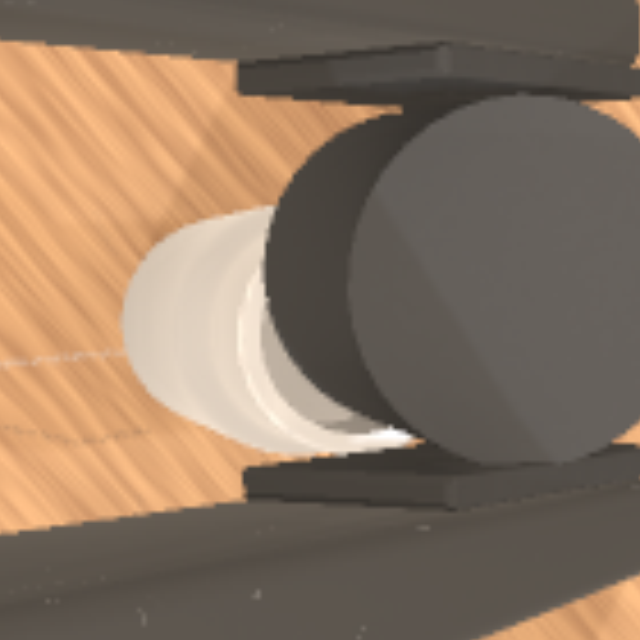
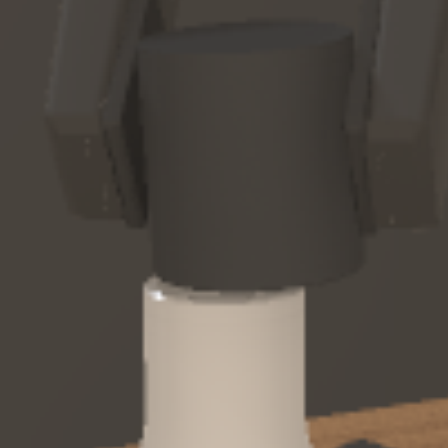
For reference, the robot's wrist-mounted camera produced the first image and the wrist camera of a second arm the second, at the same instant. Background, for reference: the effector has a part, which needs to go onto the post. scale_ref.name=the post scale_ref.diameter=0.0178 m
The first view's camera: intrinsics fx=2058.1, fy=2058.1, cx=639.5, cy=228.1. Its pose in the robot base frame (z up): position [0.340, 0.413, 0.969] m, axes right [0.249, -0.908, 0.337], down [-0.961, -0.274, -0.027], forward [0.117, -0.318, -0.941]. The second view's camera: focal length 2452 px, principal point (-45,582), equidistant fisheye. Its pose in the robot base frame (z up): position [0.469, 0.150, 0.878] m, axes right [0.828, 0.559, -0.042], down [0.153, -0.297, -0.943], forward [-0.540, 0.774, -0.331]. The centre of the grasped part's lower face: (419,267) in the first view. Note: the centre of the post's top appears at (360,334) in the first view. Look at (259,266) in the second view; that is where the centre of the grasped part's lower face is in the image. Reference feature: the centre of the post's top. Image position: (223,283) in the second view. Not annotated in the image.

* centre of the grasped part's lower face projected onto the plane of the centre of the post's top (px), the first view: (410,268)
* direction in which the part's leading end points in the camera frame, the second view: [0.09, 0.93, 0.35]
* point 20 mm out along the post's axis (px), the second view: (220,102)
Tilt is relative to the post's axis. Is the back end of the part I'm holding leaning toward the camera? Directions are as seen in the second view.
Yes.
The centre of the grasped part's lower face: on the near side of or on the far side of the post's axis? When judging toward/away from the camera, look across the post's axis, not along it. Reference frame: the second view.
near side
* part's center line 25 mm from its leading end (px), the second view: (244,36)
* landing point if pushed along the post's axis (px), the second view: (260,292)
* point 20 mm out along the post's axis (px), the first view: (425,341)
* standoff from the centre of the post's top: 2.9 mm
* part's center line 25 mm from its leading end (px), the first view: (531,281)
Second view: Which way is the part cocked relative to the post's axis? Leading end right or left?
right
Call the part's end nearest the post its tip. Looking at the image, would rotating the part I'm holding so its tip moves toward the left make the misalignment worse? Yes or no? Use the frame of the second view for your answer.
No
